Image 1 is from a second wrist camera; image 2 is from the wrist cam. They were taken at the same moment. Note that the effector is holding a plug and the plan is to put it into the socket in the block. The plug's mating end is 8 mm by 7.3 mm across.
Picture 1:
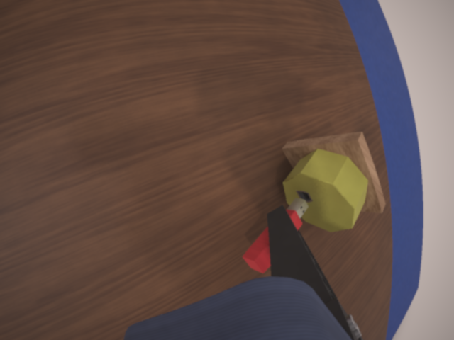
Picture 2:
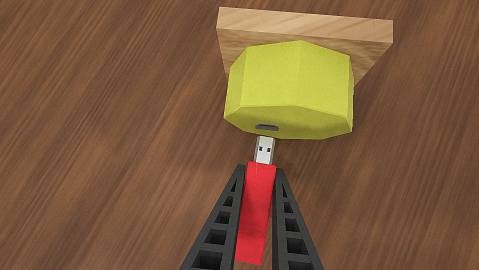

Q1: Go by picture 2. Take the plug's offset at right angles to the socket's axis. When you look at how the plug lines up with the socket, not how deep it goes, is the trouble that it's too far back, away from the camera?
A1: No
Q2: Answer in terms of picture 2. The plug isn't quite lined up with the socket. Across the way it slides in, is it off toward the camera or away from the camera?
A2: toward
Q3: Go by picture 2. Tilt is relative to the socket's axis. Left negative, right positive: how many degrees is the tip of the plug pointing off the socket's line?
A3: 3.3°
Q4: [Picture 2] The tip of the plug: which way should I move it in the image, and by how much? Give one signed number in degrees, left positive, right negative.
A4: 3.3°
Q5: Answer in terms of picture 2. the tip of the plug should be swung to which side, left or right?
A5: left
